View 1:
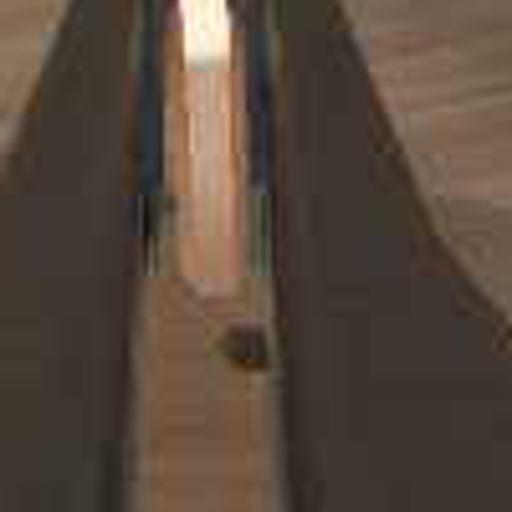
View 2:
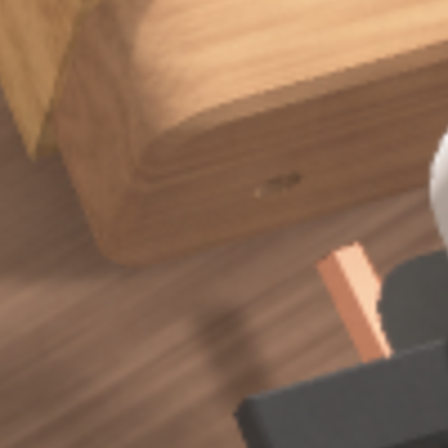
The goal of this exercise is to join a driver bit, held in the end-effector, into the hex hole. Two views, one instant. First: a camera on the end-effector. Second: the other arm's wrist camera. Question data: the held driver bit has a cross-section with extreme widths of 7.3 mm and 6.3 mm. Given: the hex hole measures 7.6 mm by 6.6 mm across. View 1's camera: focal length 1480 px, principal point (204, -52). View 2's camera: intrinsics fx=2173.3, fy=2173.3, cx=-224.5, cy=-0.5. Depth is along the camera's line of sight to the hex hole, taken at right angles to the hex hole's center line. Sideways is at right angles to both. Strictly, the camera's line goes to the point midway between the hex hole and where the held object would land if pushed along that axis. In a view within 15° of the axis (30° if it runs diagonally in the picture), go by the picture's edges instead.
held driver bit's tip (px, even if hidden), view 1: (216, 271)
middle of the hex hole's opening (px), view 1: (253, 345)
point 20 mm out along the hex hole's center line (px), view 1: (257, 211)
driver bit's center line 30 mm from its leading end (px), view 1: (207, 41)
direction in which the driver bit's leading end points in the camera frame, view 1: [0.03, 0.80, 0.60]
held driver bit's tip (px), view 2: (338, 254)
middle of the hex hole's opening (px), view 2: (278, 185)
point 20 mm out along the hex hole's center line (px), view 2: (338, 319)
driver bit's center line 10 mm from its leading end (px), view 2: (372, 321)
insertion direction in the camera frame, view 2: [-0.29, -0.84, 0.45]
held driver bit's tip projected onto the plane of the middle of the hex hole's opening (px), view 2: (304, 178)
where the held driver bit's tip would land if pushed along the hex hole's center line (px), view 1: (216, 346)
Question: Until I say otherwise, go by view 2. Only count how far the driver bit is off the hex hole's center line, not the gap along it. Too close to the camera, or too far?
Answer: Too far.
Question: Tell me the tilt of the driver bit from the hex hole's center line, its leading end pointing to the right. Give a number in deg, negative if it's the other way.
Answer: -2
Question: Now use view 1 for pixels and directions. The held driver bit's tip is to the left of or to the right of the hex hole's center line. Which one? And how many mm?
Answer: left, 3.9 mm
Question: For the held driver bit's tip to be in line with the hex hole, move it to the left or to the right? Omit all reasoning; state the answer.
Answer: right
